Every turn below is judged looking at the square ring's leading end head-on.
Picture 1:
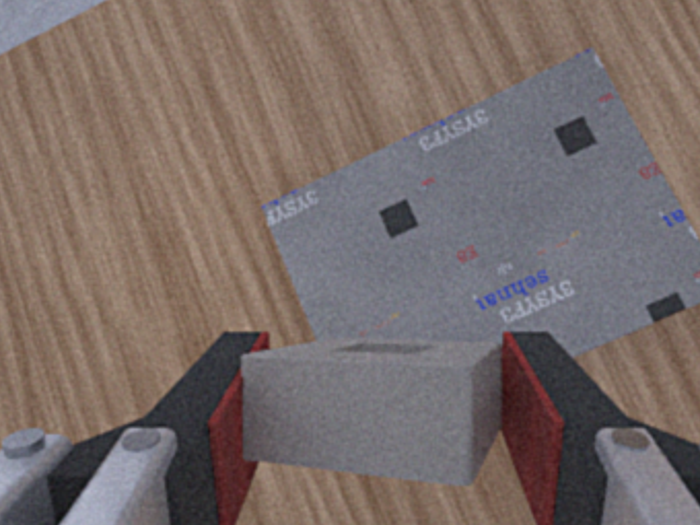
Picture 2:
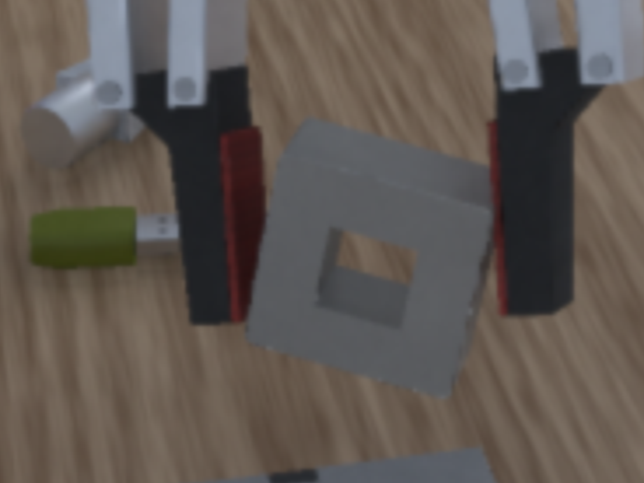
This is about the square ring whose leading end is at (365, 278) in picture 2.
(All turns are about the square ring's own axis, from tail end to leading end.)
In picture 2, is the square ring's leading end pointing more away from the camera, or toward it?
Toward

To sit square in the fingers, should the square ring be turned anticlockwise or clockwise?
Anticlockwise

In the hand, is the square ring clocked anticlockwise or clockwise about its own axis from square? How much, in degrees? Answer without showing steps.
19° clockwise
